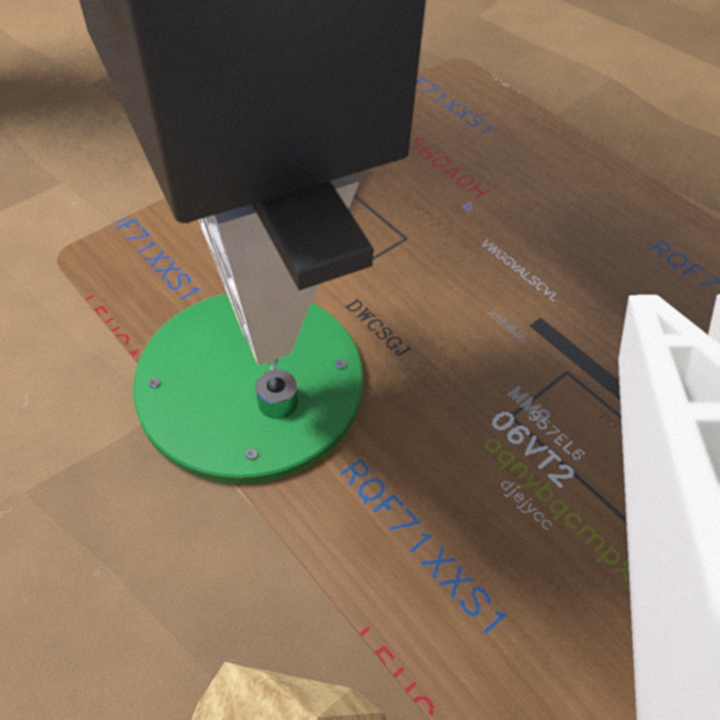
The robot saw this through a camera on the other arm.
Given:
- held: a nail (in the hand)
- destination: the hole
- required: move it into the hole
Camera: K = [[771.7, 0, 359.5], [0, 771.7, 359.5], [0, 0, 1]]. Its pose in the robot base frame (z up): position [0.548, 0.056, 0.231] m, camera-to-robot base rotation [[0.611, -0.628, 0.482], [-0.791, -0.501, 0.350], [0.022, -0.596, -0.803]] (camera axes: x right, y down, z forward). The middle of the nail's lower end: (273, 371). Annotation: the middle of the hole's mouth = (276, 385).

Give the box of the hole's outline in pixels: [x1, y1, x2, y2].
[266, 377, 285, 393]

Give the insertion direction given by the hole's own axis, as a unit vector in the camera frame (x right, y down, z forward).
[-0.02, 0.60, 0.80]

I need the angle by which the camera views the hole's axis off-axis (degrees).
35°

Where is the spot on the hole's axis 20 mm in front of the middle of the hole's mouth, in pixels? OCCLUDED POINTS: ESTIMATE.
(271, 349)

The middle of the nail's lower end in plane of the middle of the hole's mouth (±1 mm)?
No

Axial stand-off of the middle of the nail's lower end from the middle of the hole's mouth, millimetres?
7 mm

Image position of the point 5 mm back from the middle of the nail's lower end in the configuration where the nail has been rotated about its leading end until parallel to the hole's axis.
(272, 362)

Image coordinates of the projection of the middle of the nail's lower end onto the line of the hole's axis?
(274, 373)

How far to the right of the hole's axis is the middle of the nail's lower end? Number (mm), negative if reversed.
0

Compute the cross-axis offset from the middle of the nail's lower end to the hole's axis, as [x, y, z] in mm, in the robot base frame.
[-0.4, -0.8, 0.0]

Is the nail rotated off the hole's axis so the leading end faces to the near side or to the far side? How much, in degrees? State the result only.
Near side, 2°

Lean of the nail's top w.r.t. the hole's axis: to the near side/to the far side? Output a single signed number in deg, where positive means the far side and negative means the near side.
2

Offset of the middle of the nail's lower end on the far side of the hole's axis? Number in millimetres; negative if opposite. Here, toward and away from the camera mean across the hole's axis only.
1

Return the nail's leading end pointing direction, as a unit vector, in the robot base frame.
[-0.02, -0.04, -1.00]
